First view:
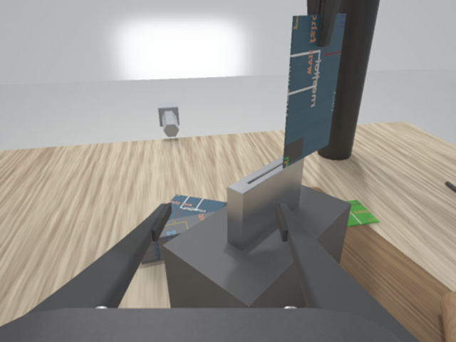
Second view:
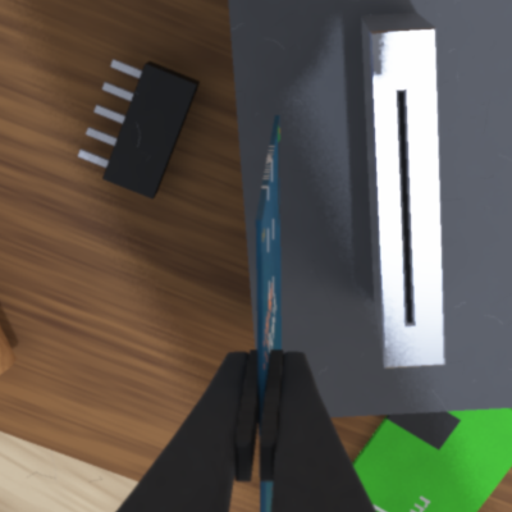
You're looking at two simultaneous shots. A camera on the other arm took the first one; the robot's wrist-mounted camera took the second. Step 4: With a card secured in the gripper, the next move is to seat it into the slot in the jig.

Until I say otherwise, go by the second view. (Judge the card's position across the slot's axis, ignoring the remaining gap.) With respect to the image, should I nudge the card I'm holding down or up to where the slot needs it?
up
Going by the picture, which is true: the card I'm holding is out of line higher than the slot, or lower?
lower
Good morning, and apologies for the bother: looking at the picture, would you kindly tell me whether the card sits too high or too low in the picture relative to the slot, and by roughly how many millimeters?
Too low, by 1.8 mm
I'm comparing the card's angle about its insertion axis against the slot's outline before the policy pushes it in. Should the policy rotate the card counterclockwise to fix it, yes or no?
Yes.
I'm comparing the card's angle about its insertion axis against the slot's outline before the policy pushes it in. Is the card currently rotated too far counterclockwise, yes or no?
No.
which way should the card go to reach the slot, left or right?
right
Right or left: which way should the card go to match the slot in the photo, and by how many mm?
Right, 28.3 mm
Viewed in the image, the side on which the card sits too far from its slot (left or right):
Left
